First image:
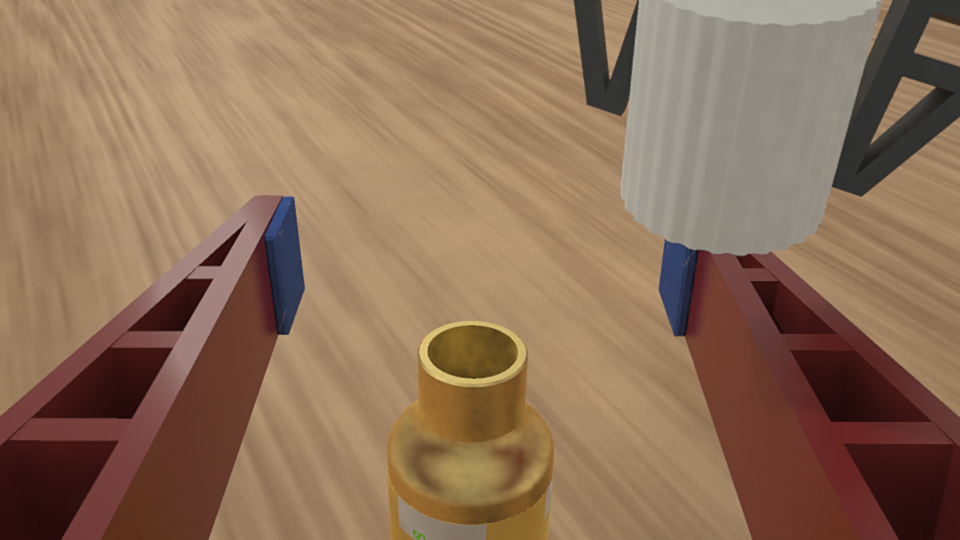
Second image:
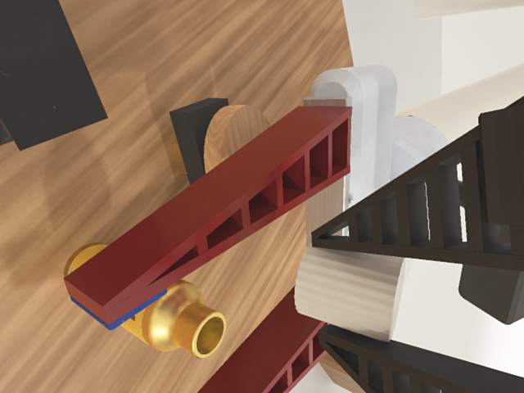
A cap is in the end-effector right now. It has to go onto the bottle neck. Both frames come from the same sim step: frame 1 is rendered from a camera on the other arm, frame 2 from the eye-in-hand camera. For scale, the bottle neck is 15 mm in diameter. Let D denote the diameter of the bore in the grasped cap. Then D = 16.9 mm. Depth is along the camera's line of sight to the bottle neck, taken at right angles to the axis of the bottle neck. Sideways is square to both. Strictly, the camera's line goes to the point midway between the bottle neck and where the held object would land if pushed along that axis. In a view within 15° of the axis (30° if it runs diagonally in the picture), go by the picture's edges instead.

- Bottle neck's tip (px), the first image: (472, 350)
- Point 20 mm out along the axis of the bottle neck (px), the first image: (475, 218)
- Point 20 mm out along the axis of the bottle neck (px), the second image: (259, 363)
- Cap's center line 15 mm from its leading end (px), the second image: (366, 290)
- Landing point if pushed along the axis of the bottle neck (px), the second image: (228, 248)
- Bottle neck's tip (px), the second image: (210, 335)
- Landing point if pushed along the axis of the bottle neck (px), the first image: (679, 419)
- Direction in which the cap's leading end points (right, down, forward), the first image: [0.02, 0.80, 0.60]
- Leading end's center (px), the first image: (719, 197)

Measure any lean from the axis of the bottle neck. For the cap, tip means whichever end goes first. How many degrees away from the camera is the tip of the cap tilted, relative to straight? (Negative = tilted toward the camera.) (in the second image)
-6°

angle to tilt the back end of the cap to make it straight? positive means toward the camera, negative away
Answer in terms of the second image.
+6°

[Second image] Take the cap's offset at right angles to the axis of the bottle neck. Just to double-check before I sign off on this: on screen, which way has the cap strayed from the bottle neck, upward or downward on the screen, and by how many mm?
Upward, 26.8 mm

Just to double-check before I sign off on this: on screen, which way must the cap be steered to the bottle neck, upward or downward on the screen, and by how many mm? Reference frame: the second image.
Downward, 26.8 mm
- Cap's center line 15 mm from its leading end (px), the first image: (744, 60)

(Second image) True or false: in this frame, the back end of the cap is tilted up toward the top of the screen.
True
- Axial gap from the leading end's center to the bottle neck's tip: 29.9 mm
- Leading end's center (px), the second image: (310, 275)

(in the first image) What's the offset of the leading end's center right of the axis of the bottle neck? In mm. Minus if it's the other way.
26.9
